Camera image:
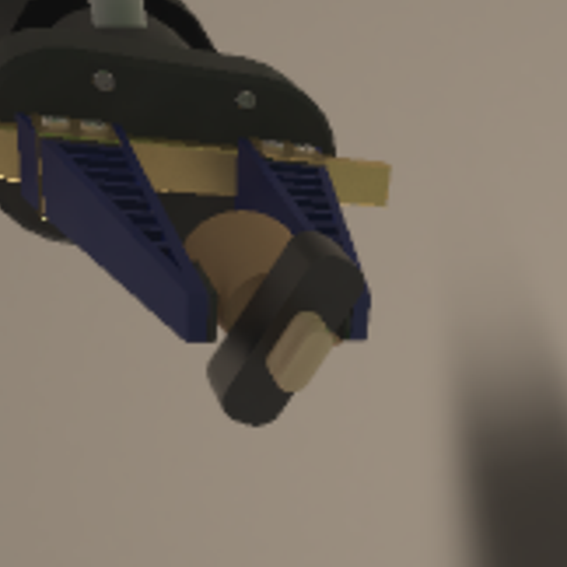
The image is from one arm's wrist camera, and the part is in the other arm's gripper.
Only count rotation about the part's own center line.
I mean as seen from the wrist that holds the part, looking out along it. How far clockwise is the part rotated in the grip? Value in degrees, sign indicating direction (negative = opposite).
-27.6
